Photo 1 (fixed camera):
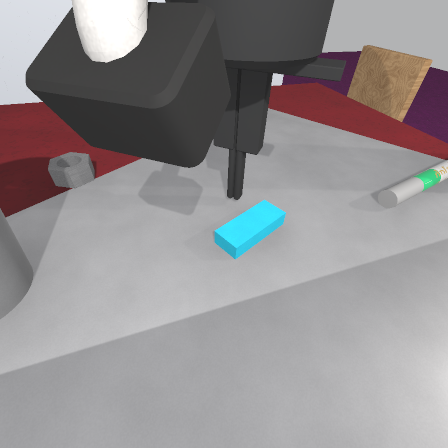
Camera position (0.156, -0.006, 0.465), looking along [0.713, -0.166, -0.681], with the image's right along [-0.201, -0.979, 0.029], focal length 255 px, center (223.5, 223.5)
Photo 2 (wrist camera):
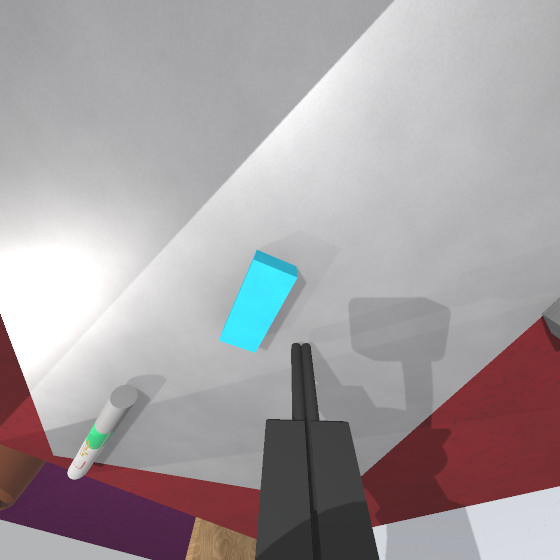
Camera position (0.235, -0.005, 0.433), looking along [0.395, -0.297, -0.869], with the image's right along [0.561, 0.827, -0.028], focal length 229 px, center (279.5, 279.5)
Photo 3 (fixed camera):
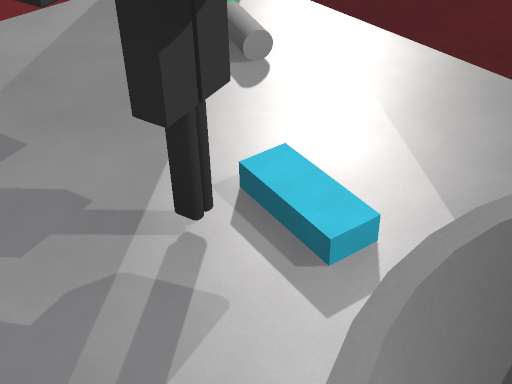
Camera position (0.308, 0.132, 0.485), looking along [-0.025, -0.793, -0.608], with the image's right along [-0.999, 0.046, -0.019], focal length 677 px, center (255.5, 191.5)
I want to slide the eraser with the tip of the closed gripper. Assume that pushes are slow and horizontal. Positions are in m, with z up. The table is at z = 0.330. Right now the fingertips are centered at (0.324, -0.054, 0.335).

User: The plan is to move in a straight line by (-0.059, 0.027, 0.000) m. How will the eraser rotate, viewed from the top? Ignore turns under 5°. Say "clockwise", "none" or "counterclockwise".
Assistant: counterclockwise

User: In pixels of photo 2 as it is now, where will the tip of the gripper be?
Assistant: (282, 244)
